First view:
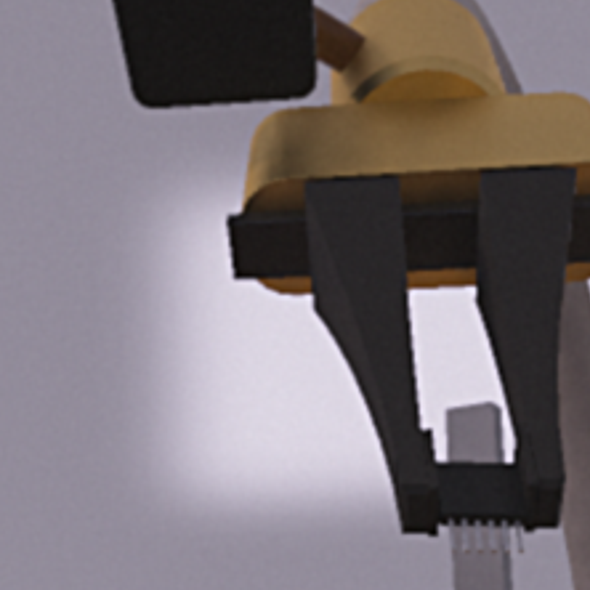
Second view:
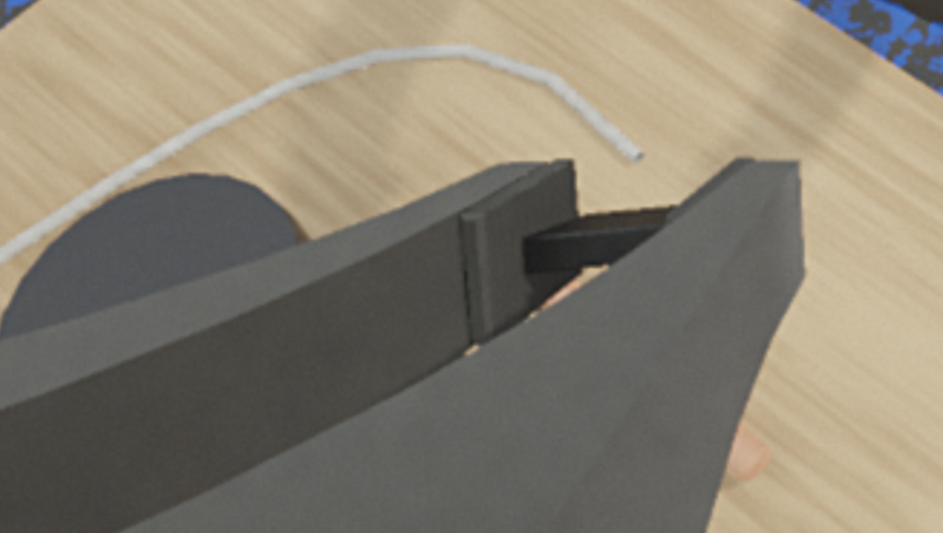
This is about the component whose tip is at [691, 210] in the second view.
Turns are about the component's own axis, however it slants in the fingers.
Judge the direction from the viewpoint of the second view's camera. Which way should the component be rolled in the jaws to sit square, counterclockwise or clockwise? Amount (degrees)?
5.1° clockwise
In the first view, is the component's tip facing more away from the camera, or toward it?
Toward
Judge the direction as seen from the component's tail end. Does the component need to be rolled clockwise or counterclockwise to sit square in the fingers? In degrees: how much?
5.1° clockwise
